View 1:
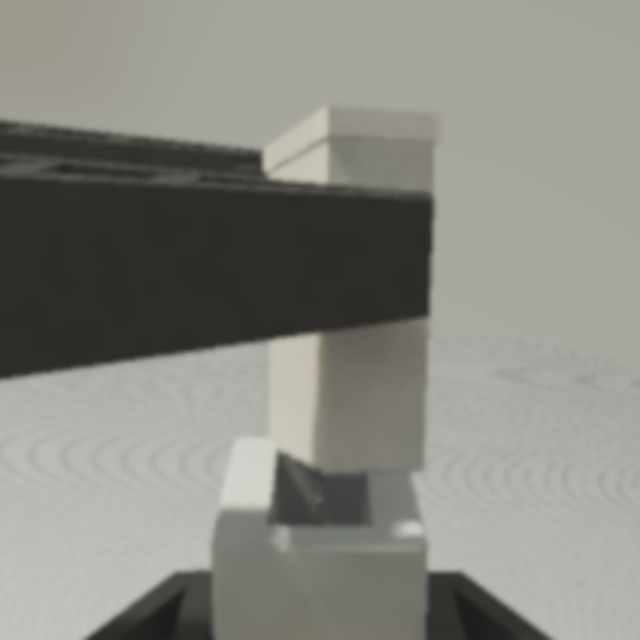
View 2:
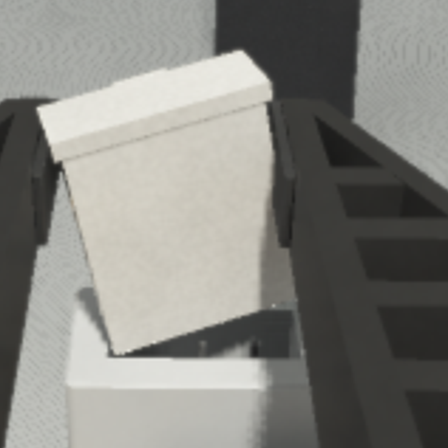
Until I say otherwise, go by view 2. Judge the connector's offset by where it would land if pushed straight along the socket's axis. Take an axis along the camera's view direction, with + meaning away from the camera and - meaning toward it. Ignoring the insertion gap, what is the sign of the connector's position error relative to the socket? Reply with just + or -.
+
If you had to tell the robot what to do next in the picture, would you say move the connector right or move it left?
I'd say move it right.
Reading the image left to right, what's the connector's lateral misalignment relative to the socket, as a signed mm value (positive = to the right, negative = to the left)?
-0.8 mm
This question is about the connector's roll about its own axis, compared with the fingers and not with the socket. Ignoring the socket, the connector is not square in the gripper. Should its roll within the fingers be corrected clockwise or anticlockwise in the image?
Clockwise
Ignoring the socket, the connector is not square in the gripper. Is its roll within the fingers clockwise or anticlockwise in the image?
Anticlockwise
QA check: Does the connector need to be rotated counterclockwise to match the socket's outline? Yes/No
No
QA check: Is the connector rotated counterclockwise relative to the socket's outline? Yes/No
Yes
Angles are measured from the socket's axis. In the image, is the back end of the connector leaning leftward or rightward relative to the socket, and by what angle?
Leftward, 11°
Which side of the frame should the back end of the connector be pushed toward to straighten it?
Right
